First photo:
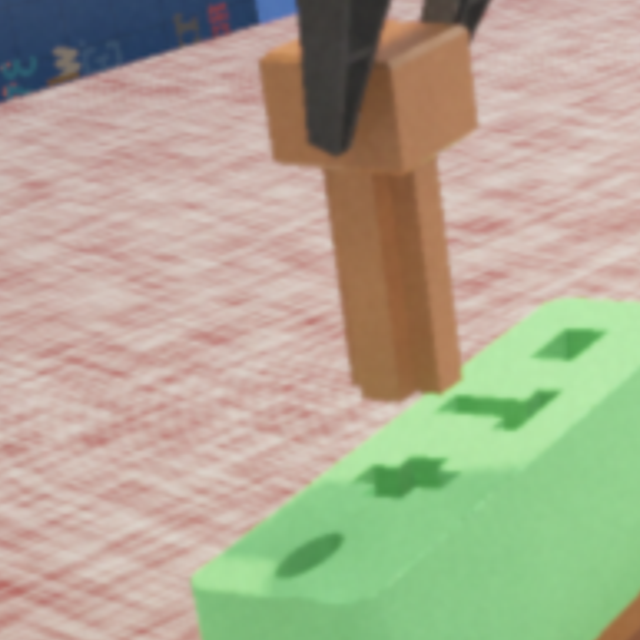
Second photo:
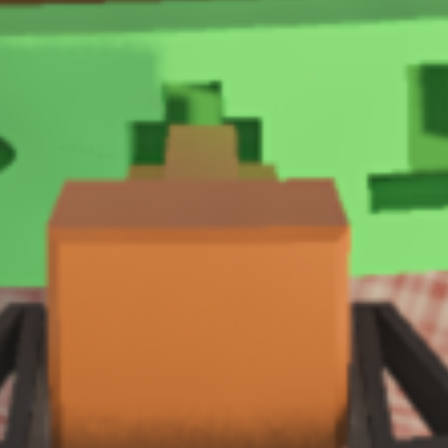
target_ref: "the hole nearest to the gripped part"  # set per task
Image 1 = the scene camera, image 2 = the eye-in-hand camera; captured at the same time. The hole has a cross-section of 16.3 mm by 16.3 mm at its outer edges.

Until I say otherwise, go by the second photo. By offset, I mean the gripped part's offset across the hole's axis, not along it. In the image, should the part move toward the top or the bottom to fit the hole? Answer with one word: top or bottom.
top
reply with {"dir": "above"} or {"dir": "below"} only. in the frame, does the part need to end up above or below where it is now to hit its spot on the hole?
{"dir": "above"}
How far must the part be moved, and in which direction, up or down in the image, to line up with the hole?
2 mm up
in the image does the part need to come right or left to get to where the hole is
left
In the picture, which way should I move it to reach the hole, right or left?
left
